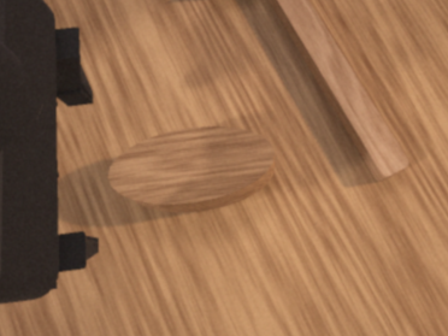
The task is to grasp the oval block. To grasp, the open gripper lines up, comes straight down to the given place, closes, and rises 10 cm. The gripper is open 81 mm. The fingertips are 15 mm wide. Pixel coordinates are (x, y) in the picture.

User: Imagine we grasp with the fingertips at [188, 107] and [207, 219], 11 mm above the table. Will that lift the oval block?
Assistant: Yes.
